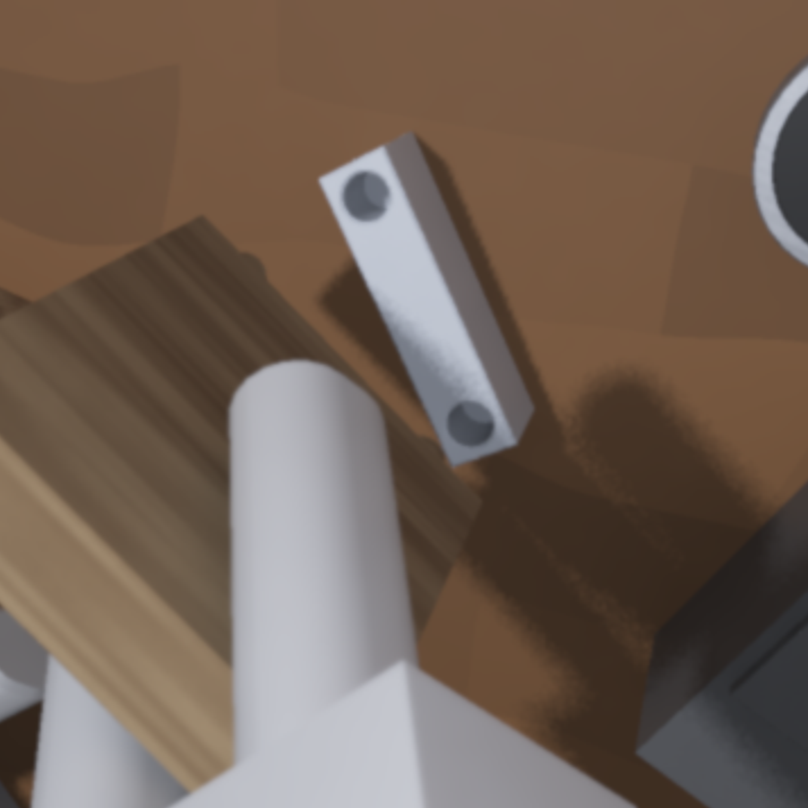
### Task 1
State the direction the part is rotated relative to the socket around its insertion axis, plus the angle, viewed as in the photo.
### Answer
counterclockwise, 20°
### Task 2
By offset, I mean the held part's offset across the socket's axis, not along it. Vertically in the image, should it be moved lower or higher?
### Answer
Higher
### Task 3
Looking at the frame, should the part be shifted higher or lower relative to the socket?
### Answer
Higher
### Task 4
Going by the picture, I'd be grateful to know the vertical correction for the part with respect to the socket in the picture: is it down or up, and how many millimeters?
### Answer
Up, 6 mm
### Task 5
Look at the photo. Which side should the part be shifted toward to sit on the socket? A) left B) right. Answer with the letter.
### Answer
B
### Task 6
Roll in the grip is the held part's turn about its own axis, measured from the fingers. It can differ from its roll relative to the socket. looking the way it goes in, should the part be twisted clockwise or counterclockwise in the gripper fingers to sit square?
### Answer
clockwise
